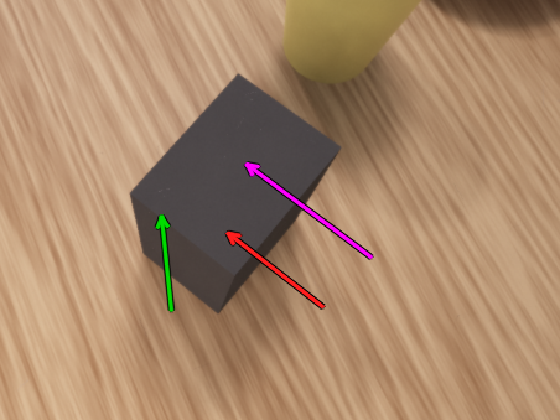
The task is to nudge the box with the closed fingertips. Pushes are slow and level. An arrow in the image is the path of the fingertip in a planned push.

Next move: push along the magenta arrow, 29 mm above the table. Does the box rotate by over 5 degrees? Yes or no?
Yes
